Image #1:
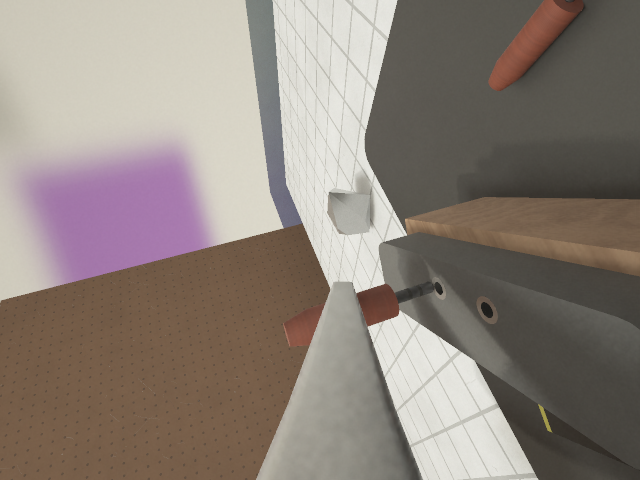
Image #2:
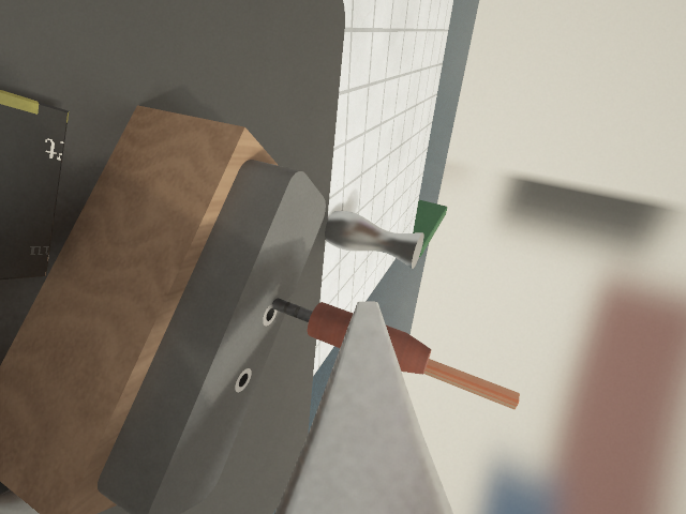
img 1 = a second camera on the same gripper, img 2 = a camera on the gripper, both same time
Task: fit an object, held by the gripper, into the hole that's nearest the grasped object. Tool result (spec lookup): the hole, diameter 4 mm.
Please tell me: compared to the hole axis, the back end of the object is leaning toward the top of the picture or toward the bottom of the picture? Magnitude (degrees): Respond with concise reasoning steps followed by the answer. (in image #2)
Leading end at (274, 303)
30 mm back along its center line: (369, 339)
If it were straight, that would be at (369, 339)
The difference has a component of 0.0 px toward the bottom of the picture
At about 3.85 px/mm, that's 0.0 / 3.85 = 0.0 mm
Its back end leans asin(0.0 / 30) = 0° that way
Final answer: 0 degrees
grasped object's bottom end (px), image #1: (431, 286)
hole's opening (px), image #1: (438, 288)
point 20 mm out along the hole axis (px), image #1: (377, 309)
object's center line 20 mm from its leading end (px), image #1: (372, 306)
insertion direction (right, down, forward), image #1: [0.94, -0.26, 0.24]
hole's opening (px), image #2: (270, 314)
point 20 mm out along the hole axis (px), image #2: (331, 338)
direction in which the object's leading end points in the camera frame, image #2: [-0.90, -0.28, 0.33]
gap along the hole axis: 0.2 mm
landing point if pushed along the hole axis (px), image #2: (274, 302)
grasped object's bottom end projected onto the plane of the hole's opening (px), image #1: (432, 286)
